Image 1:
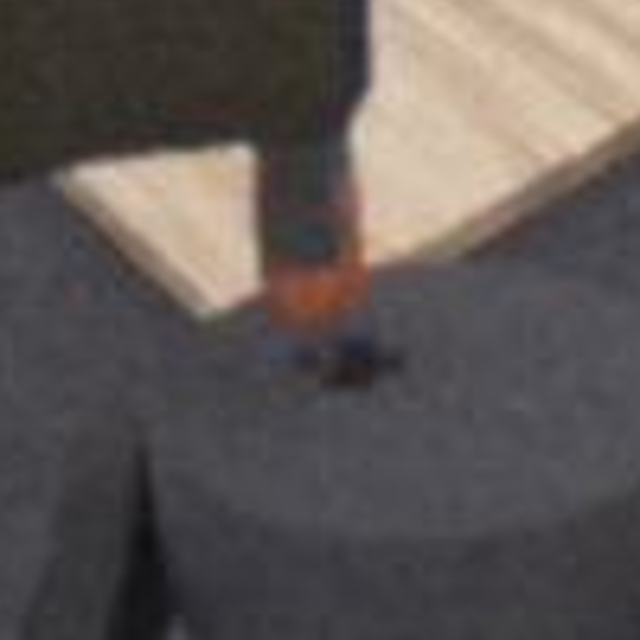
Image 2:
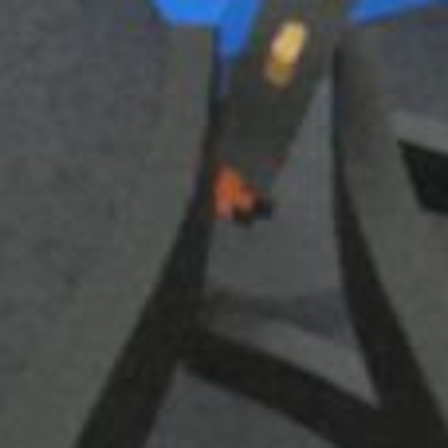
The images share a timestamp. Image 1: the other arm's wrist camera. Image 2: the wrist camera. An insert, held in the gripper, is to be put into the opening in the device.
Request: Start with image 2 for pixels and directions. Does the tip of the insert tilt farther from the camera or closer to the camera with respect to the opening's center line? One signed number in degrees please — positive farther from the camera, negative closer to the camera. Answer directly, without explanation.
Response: +2
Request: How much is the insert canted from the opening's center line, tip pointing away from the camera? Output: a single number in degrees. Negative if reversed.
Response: +2
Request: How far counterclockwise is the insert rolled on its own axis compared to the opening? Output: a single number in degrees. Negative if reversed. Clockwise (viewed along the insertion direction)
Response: -4
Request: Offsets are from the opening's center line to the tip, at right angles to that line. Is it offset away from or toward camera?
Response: Toward
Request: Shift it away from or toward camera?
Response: Away
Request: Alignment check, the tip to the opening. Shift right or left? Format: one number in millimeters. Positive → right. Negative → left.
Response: +2.9
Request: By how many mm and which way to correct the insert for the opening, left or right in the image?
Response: 2.9 mm right
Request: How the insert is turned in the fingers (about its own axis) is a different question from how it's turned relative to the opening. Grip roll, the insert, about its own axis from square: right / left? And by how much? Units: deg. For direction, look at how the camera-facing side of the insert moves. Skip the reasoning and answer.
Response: 19 degrees left
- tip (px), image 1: (312, 285)
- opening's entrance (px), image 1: (350, 361)
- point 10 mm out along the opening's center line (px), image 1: (344, 241)
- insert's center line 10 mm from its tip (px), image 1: (305, 175)
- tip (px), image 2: (228, 192)
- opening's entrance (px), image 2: (246, 204)
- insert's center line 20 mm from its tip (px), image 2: (262, 112)
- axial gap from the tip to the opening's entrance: 5.4 mm
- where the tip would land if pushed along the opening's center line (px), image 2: (227, 213)
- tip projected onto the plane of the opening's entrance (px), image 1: (315, 348)
